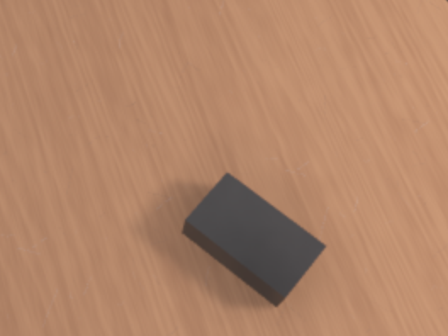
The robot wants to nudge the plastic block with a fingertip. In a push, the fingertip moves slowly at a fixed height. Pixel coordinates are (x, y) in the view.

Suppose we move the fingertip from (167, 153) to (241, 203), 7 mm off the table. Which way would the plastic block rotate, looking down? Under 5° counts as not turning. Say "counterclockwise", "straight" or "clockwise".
clockwise
